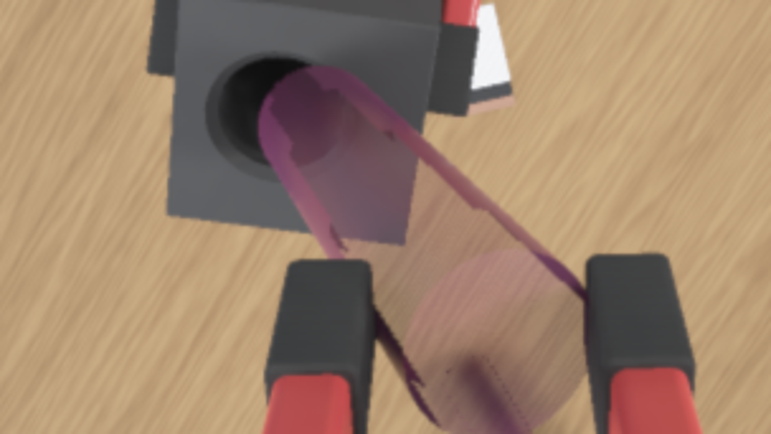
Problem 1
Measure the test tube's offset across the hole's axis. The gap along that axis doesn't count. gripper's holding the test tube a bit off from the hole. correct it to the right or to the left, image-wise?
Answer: to the left
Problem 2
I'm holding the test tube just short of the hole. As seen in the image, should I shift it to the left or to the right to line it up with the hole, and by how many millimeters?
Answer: To the left, 7 mm
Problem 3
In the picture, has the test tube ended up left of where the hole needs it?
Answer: No
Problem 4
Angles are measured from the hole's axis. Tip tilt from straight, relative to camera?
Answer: 18.6° away from the camera.
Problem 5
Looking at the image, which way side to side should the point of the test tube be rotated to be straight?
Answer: Right
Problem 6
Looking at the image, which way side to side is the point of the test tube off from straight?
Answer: Left
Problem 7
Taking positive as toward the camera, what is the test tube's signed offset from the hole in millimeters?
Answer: +3 mm
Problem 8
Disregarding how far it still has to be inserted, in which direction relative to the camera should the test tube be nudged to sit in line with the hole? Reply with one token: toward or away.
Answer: away
